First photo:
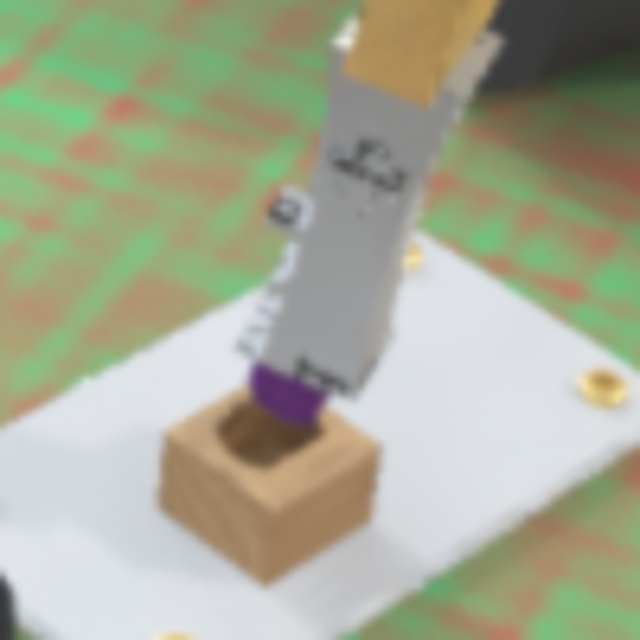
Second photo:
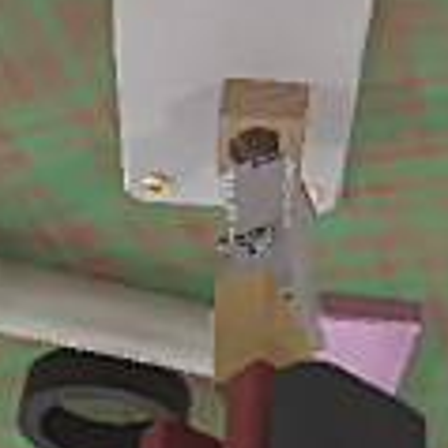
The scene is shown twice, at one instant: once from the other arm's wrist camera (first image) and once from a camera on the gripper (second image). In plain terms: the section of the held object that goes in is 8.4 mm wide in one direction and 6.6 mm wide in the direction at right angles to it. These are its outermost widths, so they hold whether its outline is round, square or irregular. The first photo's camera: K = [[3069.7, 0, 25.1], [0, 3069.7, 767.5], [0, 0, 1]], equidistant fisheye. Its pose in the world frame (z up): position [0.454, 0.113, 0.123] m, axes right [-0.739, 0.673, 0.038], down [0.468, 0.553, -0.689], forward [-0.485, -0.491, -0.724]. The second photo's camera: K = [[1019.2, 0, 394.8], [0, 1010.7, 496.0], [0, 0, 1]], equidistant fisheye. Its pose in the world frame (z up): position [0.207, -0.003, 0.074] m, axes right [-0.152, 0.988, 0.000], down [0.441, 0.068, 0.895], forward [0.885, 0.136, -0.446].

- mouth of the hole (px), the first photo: [274, 433]
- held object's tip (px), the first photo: [297, 394]
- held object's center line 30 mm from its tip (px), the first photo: [410, 68]
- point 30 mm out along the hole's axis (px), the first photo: [311, 118]
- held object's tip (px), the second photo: [267, 170]
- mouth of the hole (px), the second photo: [259, 150]
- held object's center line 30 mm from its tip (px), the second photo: [271, 315]
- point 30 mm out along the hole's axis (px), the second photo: [241, 315]
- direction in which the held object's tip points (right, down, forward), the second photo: [-0.10, -0.80, 0.58]
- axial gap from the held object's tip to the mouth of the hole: 4.6 mm
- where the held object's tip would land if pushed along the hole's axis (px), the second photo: [269, 148]
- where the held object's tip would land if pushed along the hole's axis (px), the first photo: [292, 439]

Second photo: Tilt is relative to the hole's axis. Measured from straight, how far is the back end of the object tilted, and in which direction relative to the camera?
10°, toward the camera

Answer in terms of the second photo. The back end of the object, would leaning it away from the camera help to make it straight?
Yes

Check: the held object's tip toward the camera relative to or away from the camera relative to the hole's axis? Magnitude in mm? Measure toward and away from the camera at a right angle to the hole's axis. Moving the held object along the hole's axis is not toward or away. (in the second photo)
toward, 0.6 mm

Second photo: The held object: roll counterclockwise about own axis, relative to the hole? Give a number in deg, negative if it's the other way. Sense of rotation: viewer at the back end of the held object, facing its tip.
25

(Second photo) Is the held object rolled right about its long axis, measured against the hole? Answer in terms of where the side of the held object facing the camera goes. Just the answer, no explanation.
no

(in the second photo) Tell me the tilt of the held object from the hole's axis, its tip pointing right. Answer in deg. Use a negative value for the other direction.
-4

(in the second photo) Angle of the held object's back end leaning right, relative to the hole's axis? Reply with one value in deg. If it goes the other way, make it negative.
4

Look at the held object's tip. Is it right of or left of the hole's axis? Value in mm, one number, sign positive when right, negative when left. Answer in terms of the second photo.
1.4

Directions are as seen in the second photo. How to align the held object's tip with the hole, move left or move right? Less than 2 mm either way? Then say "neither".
neither
